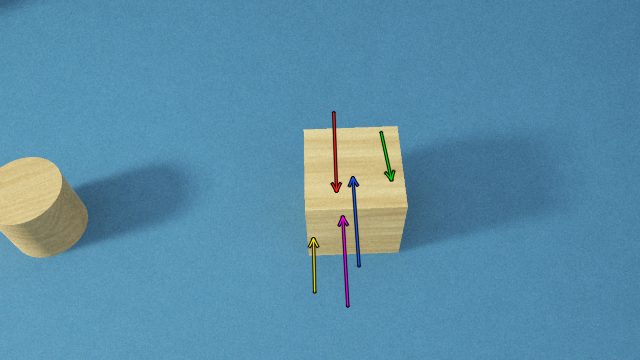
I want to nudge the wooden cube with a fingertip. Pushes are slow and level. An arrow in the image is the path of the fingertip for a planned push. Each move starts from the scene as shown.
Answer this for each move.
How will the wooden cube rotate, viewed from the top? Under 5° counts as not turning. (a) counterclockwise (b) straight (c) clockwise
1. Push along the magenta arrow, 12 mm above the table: c
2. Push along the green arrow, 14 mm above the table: c
